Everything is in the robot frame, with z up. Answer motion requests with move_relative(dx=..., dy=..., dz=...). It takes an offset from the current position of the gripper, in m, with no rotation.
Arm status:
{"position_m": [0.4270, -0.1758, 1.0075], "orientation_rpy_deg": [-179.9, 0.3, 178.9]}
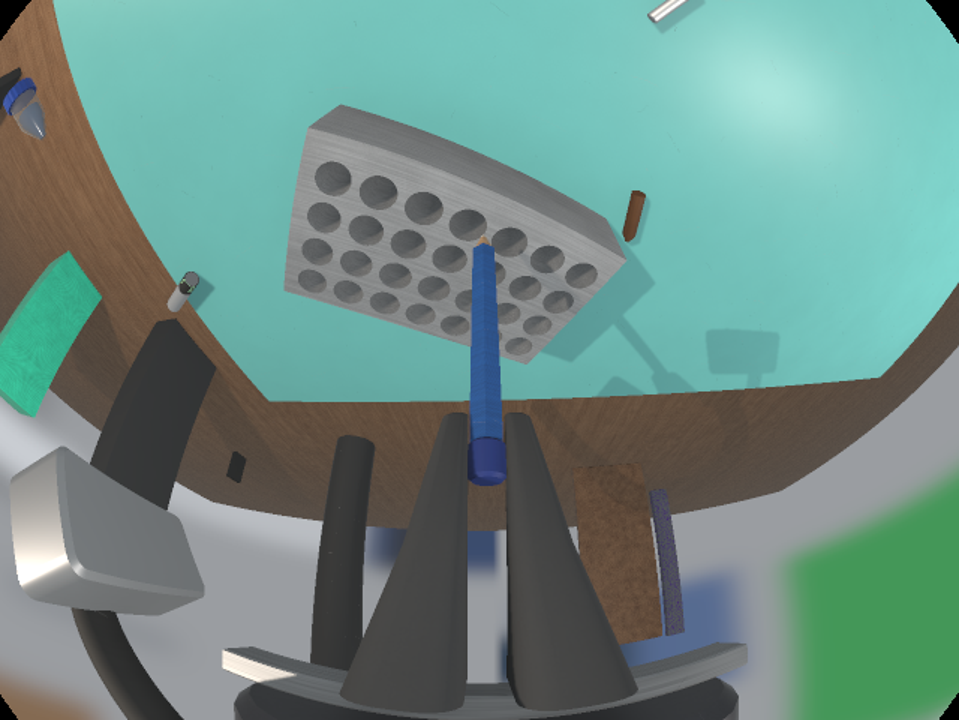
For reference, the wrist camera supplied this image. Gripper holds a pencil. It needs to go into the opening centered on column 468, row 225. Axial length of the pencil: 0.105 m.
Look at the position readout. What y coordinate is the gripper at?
-0.1758 m

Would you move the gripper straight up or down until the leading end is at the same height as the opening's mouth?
move_relative(dx=0.0000, dy=0.0000, dz=-0.0133)
